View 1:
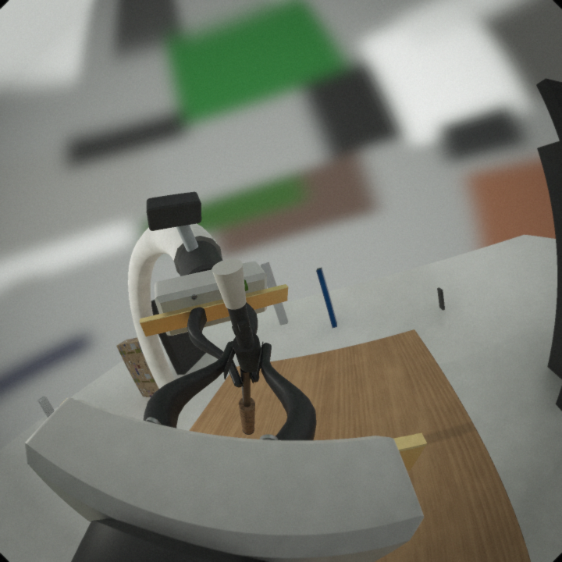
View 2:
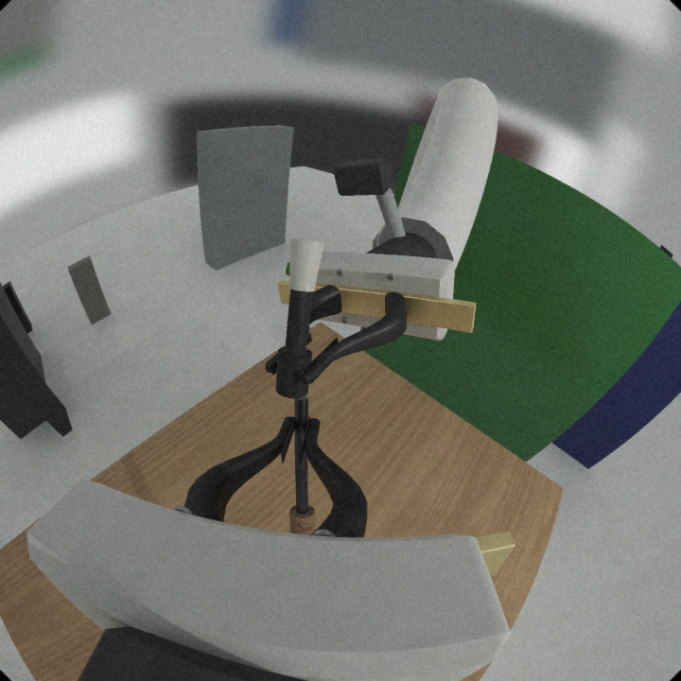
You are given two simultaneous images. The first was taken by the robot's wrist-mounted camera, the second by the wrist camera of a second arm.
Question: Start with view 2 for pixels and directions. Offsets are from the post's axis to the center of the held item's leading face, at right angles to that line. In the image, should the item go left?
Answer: No
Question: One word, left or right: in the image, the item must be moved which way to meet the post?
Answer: right
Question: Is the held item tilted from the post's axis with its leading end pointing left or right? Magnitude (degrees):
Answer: left, 4.0 degrees
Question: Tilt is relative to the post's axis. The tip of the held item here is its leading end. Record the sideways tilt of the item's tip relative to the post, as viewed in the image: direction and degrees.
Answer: Left, 4.0°
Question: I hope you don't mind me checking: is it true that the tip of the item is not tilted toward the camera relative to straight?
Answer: Yes
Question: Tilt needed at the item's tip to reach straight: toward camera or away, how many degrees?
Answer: Toward, 12.8°
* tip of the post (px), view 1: [245, 368]
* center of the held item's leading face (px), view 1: [251, 362]
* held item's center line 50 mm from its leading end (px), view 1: [234, 296]
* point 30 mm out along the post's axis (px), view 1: [244, 340]
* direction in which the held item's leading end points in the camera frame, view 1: [0.09, 0.83, 0.54]
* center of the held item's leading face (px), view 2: [291, 390]
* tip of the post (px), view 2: [301, 397]
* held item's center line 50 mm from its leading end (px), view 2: [302, 280]
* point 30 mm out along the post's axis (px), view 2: [302, 332]
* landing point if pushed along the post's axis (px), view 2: [291, 397]
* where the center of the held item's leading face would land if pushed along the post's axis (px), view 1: [251, 365]
